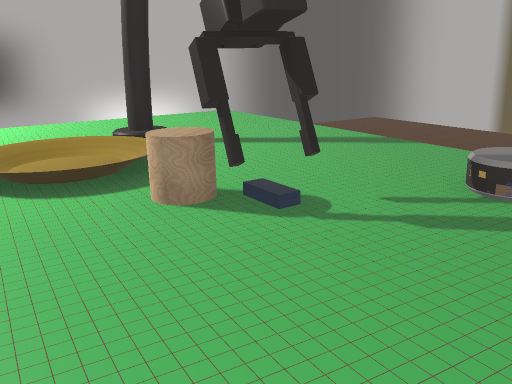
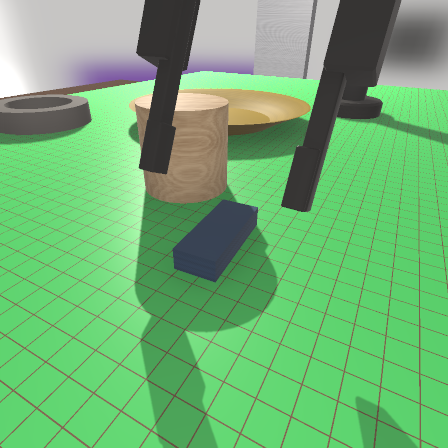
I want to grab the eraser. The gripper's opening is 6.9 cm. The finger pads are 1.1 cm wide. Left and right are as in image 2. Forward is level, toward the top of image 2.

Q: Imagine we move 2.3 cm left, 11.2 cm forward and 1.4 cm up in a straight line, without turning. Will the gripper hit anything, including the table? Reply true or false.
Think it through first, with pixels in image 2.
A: Path of the gripper's tip: [216, 188] to [189, 107]
Height above the table: 3.9 cm to 5.3 cm
After 2.4 cm, a finger hits the cylinder at [161, 111].
Answer: true
